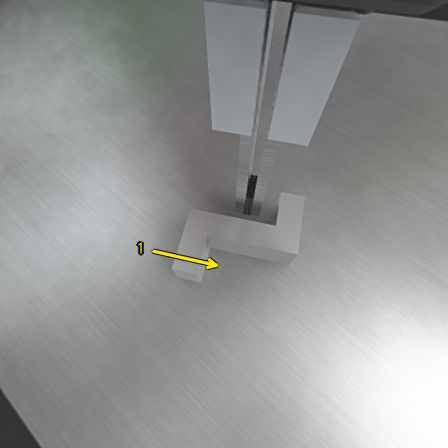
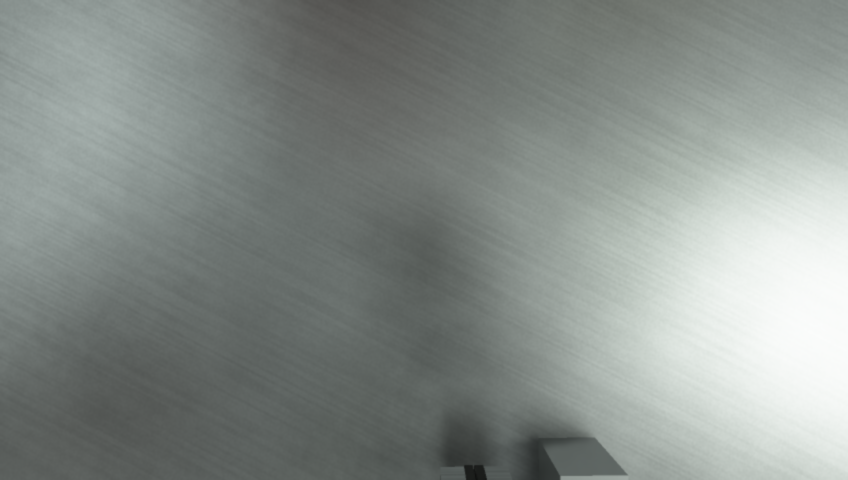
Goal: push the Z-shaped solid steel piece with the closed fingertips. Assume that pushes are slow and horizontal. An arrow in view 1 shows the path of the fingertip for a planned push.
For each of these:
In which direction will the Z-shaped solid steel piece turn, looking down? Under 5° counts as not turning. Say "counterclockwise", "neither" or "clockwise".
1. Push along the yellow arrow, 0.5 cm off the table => counterclockwise
